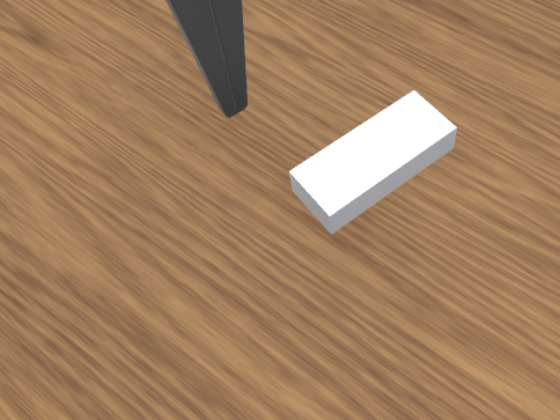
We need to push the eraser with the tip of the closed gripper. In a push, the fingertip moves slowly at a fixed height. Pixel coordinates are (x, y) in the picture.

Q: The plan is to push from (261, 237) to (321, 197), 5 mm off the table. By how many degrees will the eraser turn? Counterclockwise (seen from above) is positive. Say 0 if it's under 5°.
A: 0
